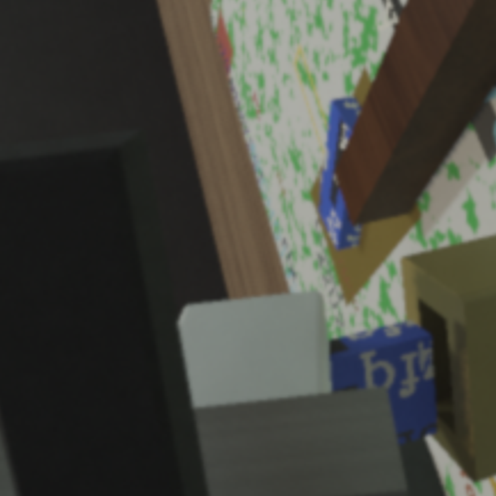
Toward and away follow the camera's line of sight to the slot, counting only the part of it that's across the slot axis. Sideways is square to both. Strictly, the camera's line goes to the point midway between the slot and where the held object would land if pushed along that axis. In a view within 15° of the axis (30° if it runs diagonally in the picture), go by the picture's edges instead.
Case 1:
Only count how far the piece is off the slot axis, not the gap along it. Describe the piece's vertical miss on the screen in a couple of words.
Too far down
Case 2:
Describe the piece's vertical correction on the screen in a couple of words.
Move it up
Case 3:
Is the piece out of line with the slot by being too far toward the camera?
No
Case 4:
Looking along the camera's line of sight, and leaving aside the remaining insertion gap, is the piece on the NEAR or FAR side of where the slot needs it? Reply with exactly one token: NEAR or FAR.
FAR
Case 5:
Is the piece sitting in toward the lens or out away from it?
out
